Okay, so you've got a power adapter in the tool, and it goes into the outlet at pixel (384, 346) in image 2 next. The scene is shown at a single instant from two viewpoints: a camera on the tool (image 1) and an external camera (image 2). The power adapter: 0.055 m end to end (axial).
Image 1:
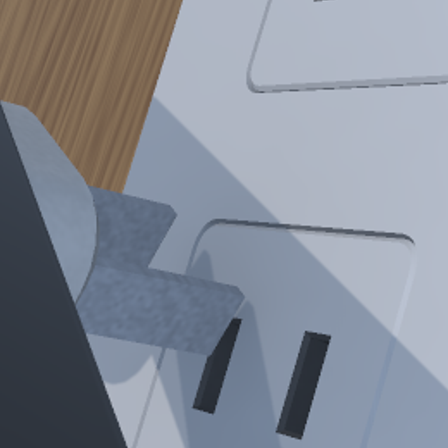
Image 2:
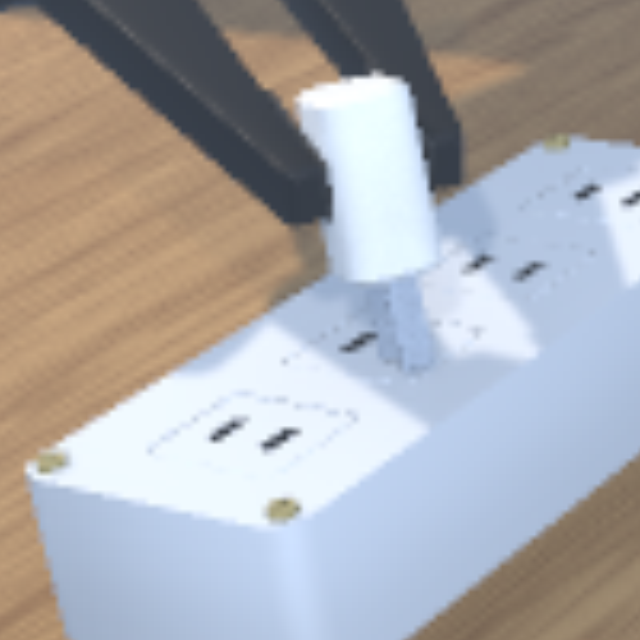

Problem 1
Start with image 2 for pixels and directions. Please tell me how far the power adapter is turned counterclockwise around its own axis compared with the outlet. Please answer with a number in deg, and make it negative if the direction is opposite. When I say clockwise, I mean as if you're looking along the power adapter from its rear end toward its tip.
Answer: -29
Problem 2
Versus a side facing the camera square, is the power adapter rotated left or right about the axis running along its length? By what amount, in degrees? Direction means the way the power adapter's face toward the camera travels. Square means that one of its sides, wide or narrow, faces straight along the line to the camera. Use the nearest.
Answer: Can't tell exactly from this view: somewhere between 11° left and 29° right. A closer look or another angle would help.
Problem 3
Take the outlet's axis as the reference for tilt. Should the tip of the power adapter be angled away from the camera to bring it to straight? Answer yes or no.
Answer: yes
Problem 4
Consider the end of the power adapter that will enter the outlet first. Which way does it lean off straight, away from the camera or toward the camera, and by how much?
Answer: Toward the camera, 11°
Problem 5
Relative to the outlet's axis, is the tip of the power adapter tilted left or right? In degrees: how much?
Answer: right, 1°
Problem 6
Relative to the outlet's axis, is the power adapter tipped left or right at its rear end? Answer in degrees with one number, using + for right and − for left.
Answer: -1
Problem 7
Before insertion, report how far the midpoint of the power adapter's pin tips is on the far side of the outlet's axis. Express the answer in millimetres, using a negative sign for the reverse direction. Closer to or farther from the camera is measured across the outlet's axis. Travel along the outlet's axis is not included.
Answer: -13
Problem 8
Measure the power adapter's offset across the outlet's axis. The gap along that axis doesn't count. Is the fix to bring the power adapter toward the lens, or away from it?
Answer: Away from the lens, 13 mm.
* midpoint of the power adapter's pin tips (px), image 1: (192, 278)
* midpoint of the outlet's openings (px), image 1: (258, 373)
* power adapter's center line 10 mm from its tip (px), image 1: (102, 259)
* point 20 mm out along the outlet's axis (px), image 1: (49, 299)
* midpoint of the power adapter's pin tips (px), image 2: (407, 362)
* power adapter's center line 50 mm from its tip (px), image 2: (356, 111)
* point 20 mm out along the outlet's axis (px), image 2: (366, 254)
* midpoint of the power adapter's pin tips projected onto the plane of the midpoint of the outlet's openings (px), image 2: (408, 369)
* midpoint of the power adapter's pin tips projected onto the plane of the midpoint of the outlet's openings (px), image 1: (206, 284)
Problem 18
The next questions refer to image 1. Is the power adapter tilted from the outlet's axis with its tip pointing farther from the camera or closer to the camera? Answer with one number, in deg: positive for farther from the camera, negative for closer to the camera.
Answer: 9
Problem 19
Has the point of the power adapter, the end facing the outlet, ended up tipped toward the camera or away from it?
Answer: Away from it
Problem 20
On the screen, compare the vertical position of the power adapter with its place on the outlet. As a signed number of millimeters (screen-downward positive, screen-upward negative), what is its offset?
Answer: -6 mm
